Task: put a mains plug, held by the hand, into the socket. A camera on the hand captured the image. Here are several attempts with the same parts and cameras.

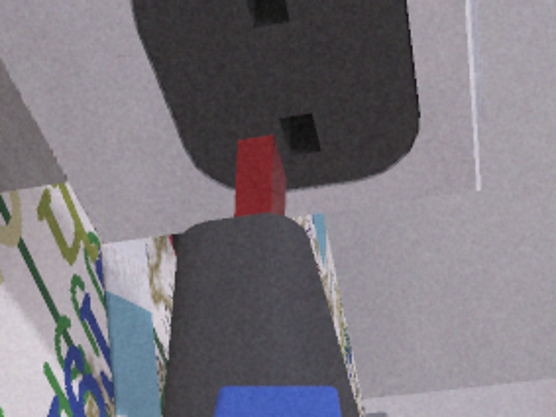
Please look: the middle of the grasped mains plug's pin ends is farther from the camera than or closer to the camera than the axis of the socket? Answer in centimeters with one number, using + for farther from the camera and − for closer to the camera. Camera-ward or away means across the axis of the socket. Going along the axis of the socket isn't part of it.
0.0
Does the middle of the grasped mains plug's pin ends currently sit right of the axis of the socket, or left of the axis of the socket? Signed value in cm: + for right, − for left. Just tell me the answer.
0.0
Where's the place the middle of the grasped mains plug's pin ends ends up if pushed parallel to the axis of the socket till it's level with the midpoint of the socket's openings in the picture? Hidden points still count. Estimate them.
(286, 71)

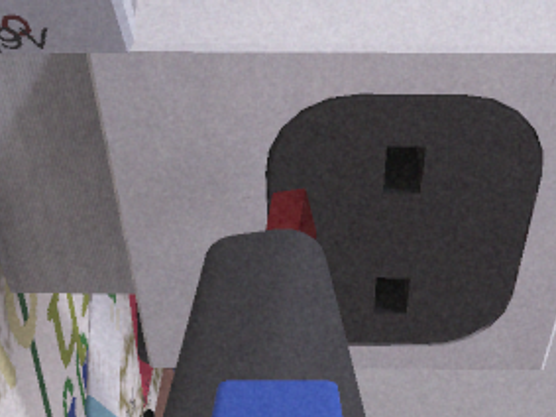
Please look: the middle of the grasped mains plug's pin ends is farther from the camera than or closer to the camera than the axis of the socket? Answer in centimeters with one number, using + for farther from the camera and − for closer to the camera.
-0.1
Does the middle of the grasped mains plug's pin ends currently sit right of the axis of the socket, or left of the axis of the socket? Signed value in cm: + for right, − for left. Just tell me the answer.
-1.1
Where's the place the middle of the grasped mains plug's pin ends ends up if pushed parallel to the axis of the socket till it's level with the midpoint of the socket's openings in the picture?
(315, 236)

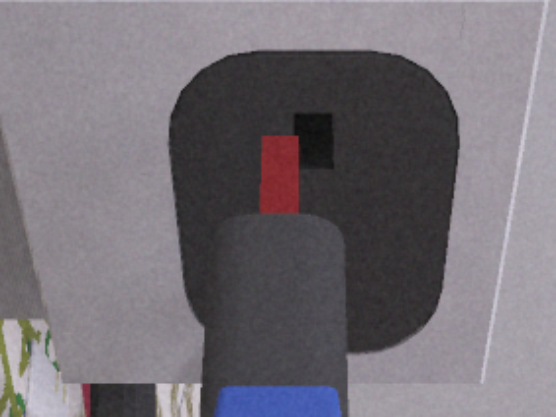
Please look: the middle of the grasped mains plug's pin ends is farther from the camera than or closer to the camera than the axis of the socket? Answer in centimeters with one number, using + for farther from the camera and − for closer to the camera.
-0.3
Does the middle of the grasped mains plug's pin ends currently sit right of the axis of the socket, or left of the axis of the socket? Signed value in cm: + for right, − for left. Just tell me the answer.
-0.4
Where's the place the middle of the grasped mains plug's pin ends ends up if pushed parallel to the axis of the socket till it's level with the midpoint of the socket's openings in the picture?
(284, 202)

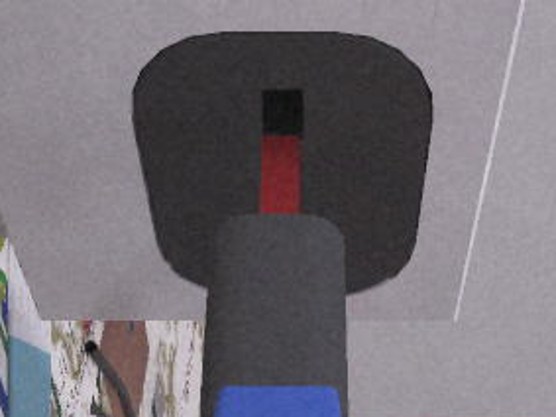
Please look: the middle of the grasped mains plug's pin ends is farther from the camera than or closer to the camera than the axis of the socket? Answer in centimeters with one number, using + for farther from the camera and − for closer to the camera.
0.0
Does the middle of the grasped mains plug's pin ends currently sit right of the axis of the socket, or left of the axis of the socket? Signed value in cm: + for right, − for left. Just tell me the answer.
0.0
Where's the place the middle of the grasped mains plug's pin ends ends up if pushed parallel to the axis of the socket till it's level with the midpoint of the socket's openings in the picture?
(284, 185)

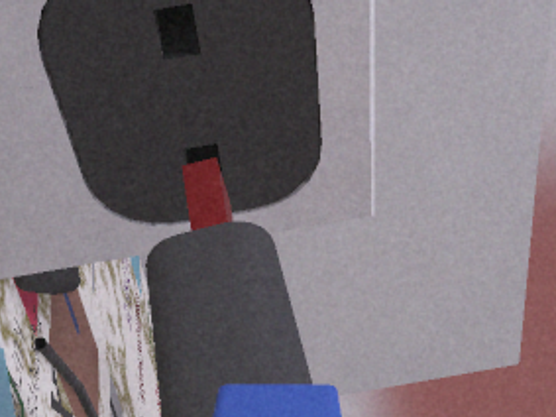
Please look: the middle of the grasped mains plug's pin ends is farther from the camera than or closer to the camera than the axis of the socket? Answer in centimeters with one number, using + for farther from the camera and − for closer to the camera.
0.2
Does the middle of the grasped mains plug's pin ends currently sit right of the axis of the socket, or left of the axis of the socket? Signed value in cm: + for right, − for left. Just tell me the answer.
0.2
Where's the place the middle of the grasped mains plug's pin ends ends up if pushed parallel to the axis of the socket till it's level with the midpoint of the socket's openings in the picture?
(204, 111)

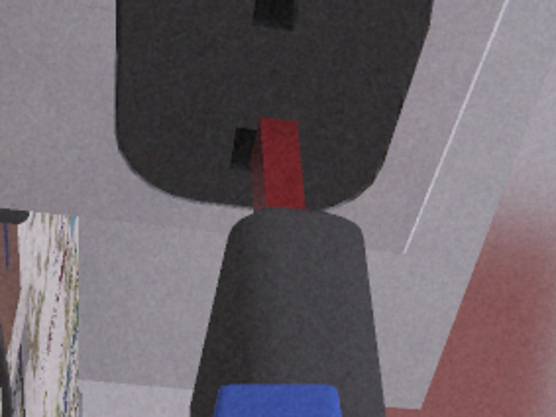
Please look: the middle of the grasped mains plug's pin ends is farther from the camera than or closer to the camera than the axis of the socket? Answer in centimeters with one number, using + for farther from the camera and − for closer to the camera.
0.6
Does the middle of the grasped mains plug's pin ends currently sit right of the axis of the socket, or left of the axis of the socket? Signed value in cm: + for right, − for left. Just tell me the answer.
-0.1
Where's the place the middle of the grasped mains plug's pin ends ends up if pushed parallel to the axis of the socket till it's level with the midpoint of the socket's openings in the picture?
(256, 121)

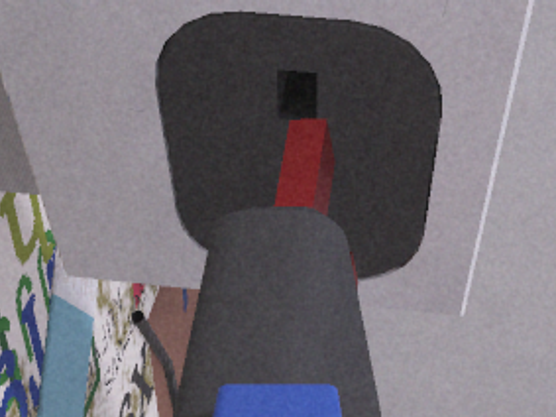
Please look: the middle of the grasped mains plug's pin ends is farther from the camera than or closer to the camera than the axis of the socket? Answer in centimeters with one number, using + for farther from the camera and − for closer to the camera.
-0.6
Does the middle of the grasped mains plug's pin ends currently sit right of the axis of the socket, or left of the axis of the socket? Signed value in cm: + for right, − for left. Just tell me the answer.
0.5
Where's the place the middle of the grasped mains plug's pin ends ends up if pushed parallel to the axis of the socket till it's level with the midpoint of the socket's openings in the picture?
(339, 135)

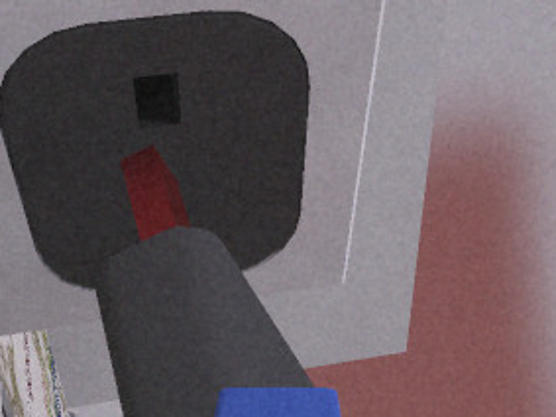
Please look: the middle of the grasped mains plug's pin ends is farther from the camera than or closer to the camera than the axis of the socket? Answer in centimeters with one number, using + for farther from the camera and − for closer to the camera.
0.2
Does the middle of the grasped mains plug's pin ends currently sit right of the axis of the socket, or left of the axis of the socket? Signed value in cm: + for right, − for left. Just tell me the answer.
0.1
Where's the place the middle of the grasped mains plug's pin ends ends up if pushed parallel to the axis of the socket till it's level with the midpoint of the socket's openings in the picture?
(177, 180)
